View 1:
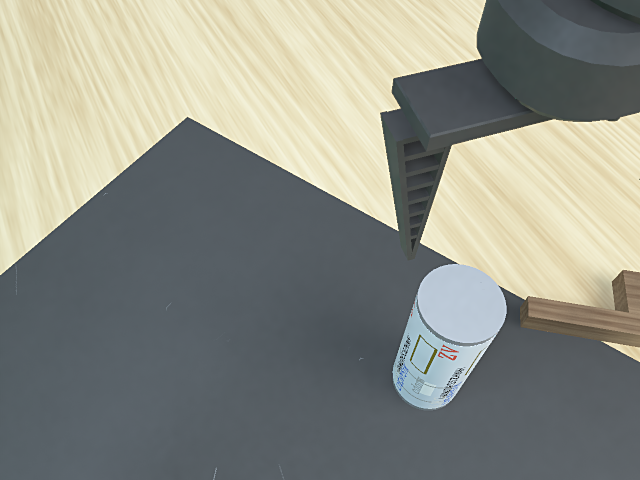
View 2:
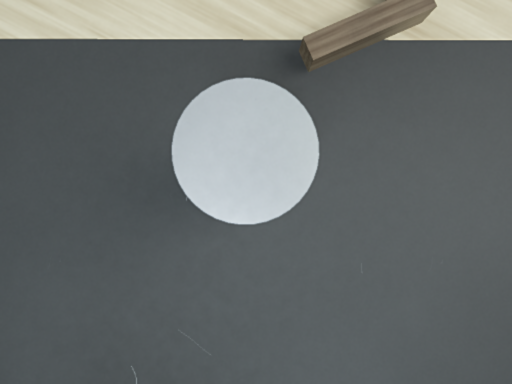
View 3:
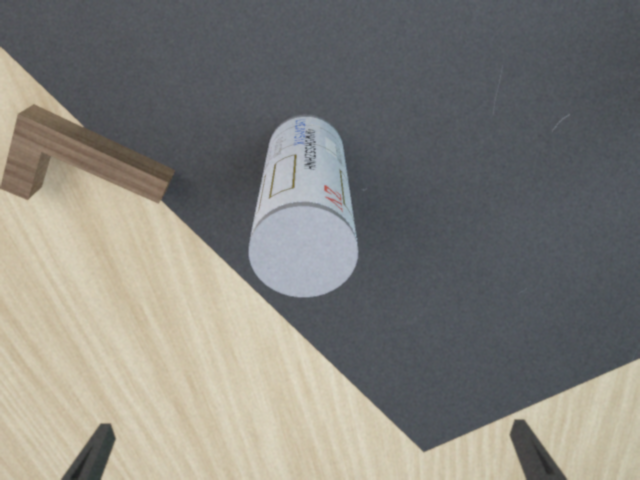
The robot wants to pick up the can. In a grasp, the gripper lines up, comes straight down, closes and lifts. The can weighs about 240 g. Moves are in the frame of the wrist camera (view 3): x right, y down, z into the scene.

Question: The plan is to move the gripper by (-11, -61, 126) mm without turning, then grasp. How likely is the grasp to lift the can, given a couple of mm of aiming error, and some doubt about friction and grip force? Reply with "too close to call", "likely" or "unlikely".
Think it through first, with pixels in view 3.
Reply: Open fingertips: (193, 223) and (396, 222)
Their height above the table: 107 mm
Way in: clear.
The fingers overlap it by 27 mm from their tips.
Width at the pads: 53 mm
Once gripped, the pads press on it head-on.
Weight: about 240 g
Center of mass: (305, 192), 2 mm horizontally from the middle of where it's gripped
The pads can hold that.
Answer: likely

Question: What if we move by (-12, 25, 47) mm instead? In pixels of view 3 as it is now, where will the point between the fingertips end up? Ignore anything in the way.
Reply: (283, 446)

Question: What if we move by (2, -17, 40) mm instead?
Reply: (320, 337)
